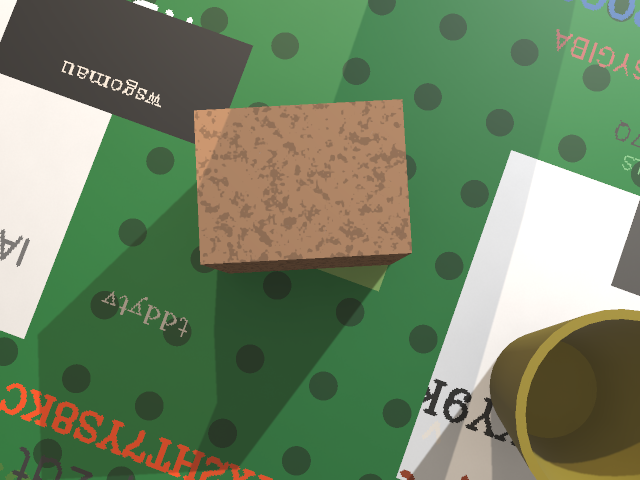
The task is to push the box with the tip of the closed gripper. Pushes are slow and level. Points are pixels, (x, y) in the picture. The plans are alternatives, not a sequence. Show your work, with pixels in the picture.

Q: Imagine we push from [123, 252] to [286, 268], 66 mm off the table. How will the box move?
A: Center of mass: [304, 197]
Looking along the push, its line passes 31 mm right of the center of mass.
Pushing on the right turns it counterclockwise.
Answer: It slides, and turns counterclockwise by about 30° (seen from above).

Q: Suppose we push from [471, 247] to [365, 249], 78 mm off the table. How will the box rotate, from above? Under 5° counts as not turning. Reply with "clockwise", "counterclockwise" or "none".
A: Center of mass: [304, 197]
Looking along the push, its line passes 25 mm left of the center of mass.
Pushing on the left turns it clockwise.
Answer: clockwise
